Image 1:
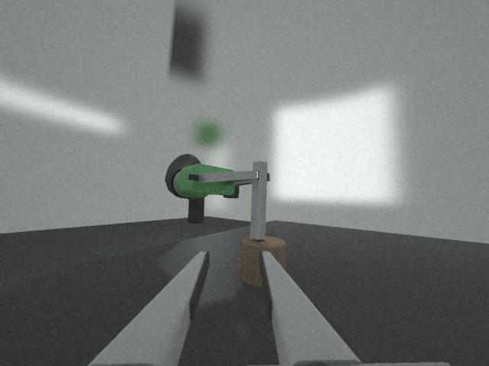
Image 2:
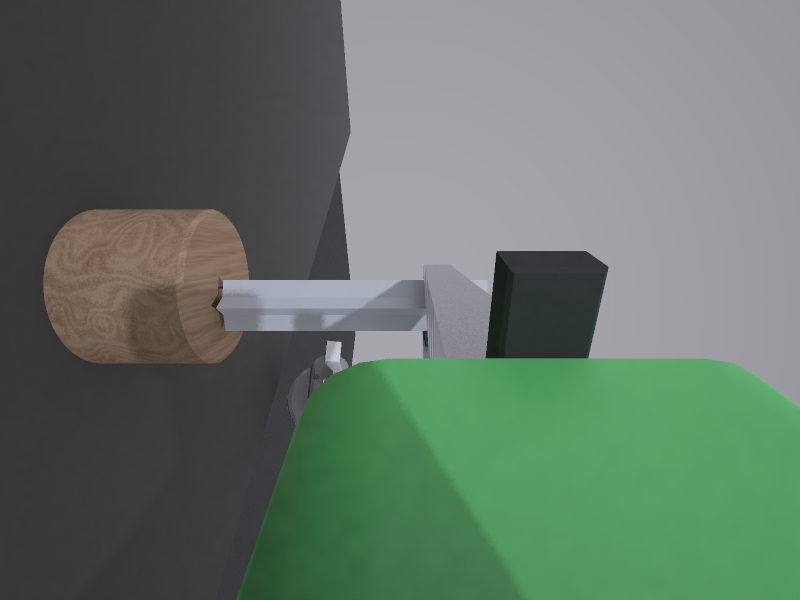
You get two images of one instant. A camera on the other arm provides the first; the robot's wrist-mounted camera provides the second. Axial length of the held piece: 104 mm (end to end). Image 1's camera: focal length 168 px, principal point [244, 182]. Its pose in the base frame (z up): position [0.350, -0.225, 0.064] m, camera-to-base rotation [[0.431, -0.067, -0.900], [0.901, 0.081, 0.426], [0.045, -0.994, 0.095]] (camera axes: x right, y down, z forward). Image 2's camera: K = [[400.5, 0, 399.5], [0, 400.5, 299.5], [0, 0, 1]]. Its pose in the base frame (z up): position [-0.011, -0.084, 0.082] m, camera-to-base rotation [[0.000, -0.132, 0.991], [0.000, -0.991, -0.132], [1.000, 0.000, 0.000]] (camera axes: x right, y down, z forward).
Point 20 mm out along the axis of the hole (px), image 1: [259, 225]
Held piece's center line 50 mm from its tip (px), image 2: [351, 304]
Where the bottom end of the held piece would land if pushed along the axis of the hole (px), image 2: [221, 304]
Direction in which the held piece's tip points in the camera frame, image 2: [-1.00, 0.00, 0.00]
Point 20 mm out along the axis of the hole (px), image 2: [272, 301]
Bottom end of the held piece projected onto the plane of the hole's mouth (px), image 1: [257, 240]
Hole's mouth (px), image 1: [259, 240]
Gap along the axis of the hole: 2.6 mm
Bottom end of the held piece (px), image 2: [228, 304]
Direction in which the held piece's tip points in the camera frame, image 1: [-0.04, 0.99, -0.10]
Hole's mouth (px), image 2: [224, 301]
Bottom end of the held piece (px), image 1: [257, 238]
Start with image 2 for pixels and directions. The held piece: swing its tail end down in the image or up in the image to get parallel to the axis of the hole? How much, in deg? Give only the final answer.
0 degrees
